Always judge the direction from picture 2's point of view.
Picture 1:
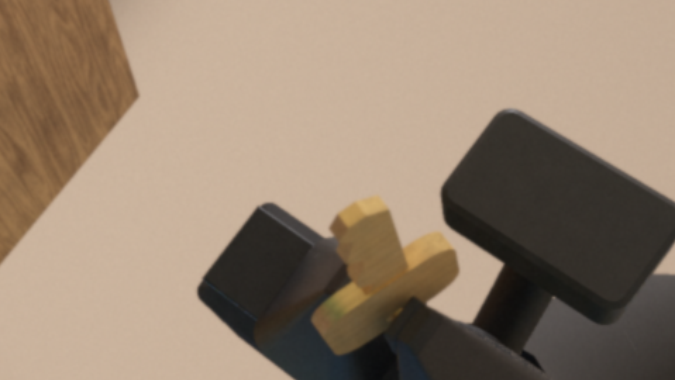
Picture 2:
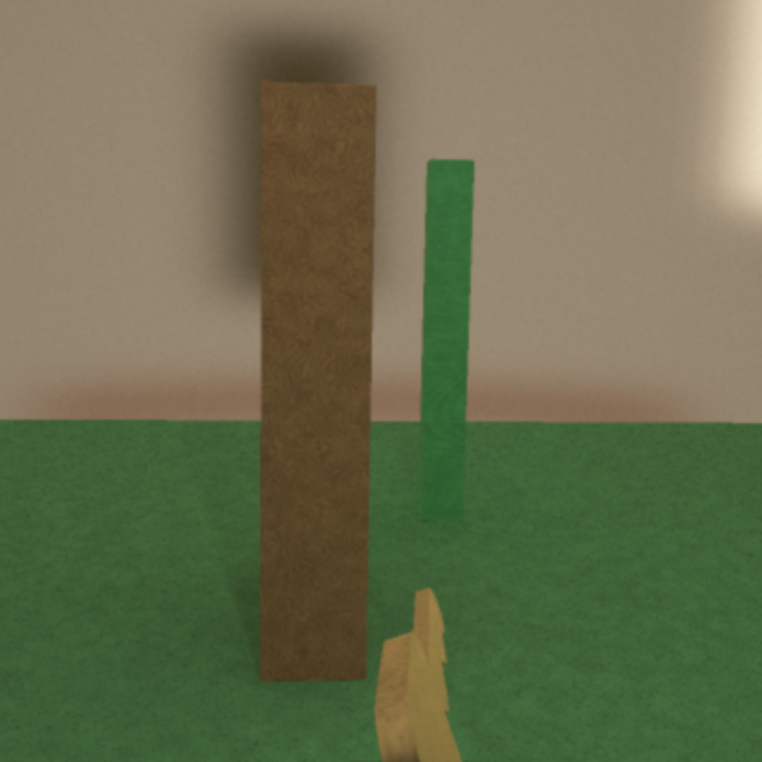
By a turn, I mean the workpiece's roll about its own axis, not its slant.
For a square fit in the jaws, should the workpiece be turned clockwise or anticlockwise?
clockwise
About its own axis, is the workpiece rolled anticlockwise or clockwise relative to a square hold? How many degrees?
anticlockwise, 19 deg
